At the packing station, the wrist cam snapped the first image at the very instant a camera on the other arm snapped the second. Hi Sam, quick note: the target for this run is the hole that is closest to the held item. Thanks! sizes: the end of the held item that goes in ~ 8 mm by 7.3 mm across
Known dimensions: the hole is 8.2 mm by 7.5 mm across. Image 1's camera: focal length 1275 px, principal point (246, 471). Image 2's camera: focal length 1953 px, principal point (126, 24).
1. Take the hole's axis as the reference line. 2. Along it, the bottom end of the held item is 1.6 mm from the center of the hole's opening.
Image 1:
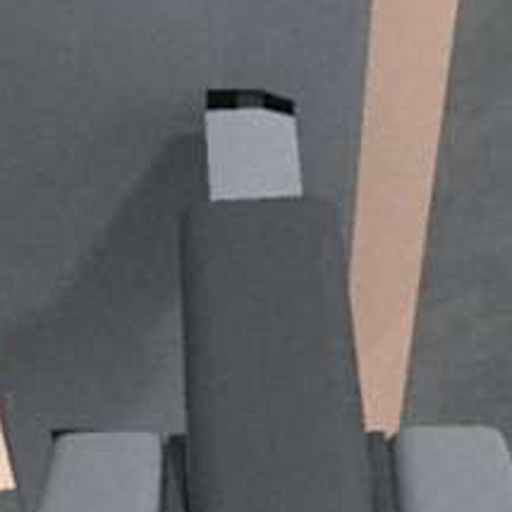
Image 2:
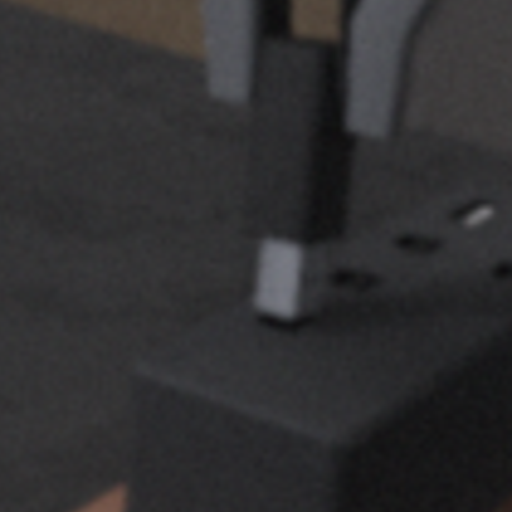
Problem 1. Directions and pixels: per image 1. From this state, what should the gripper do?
Swing the held item's tail end 3° to the left and 9° toward the viewer, pivoting on its leading end. Then push it straight in.
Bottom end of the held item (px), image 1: (250, 142)
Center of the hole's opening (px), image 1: (250, 129)
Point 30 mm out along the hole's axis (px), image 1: (252, 390)
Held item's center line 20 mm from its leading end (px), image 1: (265, 333)
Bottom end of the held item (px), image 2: (285, 309)
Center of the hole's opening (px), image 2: (284, 319)
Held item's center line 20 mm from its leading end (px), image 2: (299, 182)
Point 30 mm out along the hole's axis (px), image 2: (299, 135)
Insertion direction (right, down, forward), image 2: [-0.05, 0.96, 0.26]
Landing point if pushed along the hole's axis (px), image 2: (284, 319)
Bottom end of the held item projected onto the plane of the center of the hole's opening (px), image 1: (250, 130)
